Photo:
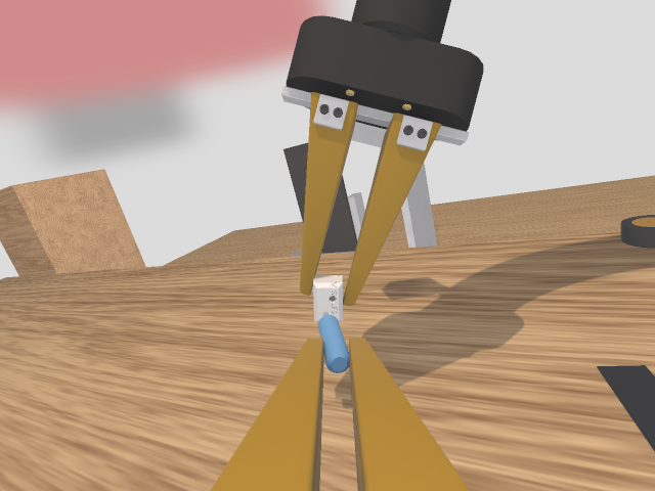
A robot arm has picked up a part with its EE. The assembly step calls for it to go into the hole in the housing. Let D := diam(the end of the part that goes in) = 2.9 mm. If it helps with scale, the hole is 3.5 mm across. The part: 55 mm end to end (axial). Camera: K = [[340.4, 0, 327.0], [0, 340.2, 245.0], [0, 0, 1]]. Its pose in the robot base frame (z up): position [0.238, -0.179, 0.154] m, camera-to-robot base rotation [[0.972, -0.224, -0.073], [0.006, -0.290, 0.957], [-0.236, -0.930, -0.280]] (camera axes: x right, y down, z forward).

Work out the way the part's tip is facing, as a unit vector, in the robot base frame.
[-0.14, 0.99, -0.06]
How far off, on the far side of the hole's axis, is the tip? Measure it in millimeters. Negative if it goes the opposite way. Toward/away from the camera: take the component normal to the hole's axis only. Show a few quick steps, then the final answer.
Tip at (324, 311), hole at (332, 299)
Gap along the axis ≈ 15.8 mm
Pushed straight in, it lands at (325, 300)
Its miss has a component of 1.1 px away from the camera
Scale that way ≈ 1.55 px/mm
Offset = 1.1 / 1.55 = 0.7 mm
=> 0.7
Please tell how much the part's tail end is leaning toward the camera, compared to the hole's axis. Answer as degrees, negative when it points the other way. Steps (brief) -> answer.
Tip at (324, 311)
50 mm back along its center line: (337, 358)
If it were straight, that would be at (322, 364)
The difference has a component of 6.1 px toward the camera
At about 2.14 px/mm, that's 6.1 / 2.14 = 2.9 mm
Its tail end leans asin(2.9 / 50) = 3° that way, so its tip points away from the camera
=> 3
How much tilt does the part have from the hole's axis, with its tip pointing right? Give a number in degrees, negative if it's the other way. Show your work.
Tip at (324, 311)
50 mm back along its center line: (337, 358)
If it were straight, that would be at (322, 364)
The difference has a component of 15.4 px right
At about 2.43 px/mm, that's 15.4 / 2.43 = 6.3 mm
Its tail end leans asin(6.3 / 50) = 7° that way, so its tip points left
=> -7
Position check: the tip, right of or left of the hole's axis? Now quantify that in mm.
4.2 mm left
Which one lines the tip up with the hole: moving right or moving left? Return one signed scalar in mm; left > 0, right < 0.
-4.2
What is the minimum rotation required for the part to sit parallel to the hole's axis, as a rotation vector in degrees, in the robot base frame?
[1, 0, -8]
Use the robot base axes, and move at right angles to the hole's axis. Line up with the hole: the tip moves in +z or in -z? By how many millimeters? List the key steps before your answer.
Move right ≈ 4.2 mm, along [0.97, -0.01, -0.26]
Move away from the camera ≈ -0.7 mm, along [-0.26, -0.04, -0.96]
z: 4.2 × -0.26 + -0.7 × -0.96 = -0.4 mm
=> 0.4 mm -z
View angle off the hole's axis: 23 deg
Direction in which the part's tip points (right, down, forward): [-0.11, -0.20, 0.97]
